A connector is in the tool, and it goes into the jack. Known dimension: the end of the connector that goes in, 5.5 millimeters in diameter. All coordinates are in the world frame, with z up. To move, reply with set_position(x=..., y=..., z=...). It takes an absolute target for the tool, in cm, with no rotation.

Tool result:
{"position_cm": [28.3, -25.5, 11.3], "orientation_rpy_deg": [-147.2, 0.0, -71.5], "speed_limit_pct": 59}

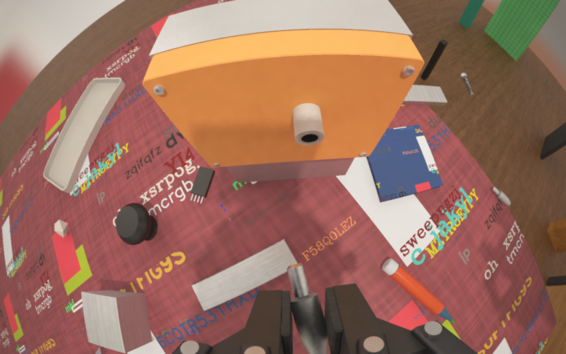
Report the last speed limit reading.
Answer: 59%
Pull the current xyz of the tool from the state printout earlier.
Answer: [28.3, -25.5, 11.3]
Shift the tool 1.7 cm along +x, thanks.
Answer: set_position(x=30.0, y=-25.5, z=11.3)
